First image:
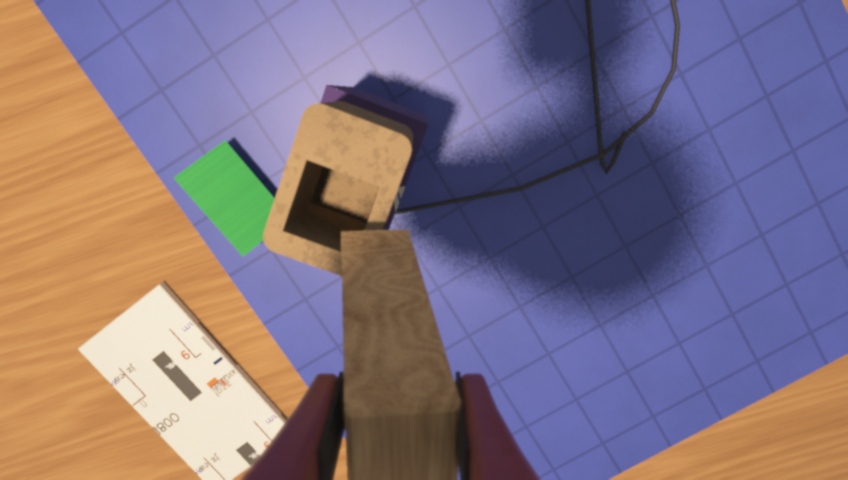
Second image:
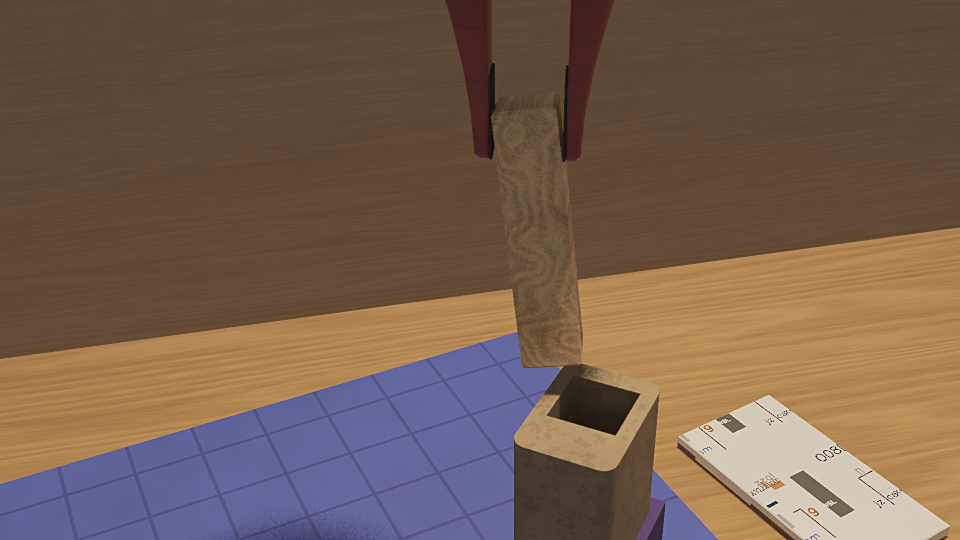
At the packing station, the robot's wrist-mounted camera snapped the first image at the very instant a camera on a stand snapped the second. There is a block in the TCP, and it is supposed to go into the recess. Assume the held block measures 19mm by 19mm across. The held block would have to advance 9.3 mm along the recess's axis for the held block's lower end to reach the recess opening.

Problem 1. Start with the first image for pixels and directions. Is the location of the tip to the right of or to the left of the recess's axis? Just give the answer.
Right
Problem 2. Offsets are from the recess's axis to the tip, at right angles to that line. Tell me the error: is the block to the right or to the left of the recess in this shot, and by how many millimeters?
To the right, 14 millimeters
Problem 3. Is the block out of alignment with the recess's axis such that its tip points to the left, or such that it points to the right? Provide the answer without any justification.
Left
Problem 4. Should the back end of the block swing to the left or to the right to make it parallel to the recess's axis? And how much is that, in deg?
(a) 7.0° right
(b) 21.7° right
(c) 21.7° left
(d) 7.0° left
d
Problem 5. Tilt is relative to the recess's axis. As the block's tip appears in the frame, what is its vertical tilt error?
Tip tilted up
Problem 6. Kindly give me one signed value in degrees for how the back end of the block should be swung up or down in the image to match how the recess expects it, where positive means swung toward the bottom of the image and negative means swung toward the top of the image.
-8.2°
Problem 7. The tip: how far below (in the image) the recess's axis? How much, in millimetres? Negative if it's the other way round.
+13
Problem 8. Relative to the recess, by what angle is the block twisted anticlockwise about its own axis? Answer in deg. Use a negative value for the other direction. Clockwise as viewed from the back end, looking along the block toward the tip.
+20.7
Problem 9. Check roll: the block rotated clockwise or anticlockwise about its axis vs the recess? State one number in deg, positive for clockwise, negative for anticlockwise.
-20.7
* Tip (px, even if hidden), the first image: (375, 259)
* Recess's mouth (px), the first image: (331, 209)
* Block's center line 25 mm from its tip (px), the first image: (380, 298)
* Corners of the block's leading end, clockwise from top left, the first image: (344, 233), (404, 231), (404, 285), (346, 287)
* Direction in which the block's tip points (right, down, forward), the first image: [-0.13, -0.36, 0.92]
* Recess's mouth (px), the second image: (594, 404)
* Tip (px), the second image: (553, 354)
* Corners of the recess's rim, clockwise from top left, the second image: (574, 375), (640, 393), (615, 435), (546, 415)
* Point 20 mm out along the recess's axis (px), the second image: (596, 353)
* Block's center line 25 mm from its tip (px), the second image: (545, 283)
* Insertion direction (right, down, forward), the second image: [0.02, 0.85, 0.52]
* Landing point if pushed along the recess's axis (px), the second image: (552, 377)
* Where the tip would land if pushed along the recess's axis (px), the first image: (377, 251)
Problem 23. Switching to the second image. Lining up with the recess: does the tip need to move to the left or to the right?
Right
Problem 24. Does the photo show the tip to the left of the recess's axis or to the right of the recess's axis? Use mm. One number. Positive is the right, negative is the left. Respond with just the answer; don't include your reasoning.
-14
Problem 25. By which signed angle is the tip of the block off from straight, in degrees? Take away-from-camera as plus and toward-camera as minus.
-8.2°
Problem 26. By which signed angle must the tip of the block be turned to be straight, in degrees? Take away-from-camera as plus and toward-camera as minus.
+8.2°
